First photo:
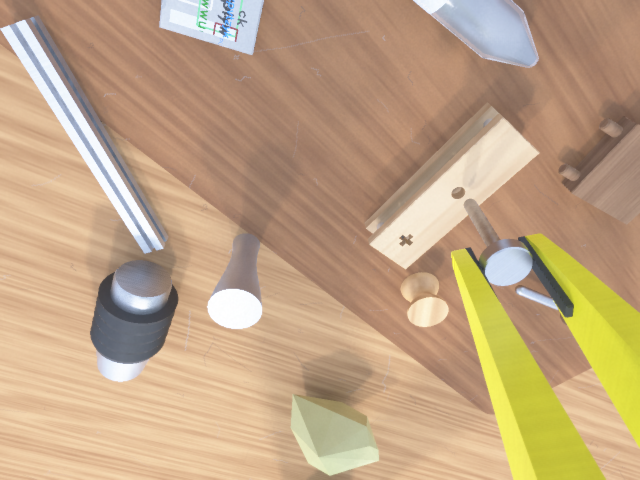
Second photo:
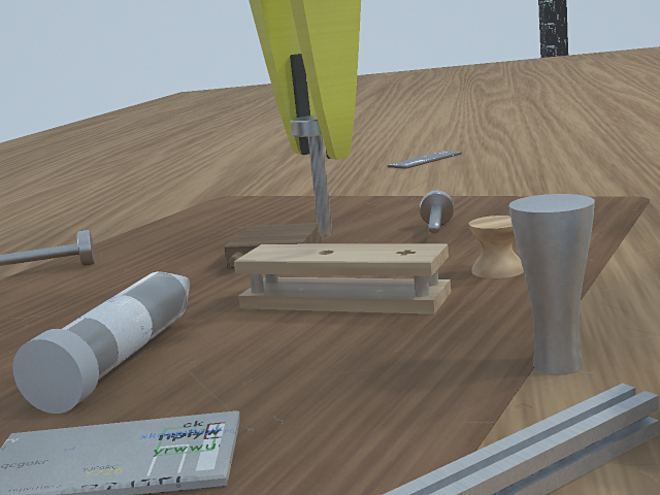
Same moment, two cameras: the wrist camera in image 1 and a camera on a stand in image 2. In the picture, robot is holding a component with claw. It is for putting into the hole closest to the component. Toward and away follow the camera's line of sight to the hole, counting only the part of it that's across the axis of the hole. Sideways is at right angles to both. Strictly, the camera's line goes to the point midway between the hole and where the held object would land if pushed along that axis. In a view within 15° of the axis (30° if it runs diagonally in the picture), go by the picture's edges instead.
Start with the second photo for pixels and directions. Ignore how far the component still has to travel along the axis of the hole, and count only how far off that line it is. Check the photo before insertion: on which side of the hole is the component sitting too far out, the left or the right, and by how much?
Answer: The right, 0.6 mm
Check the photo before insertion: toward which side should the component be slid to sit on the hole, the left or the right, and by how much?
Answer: The left, 0.6 mm
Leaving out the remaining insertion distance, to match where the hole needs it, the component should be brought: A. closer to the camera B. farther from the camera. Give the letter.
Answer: A
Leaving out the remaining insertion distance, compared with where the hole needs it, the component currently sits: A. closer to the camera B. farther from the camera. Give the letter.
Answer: B
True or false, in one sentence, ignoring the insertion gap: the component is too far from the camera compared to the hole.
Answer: True, it is too far from the camera.
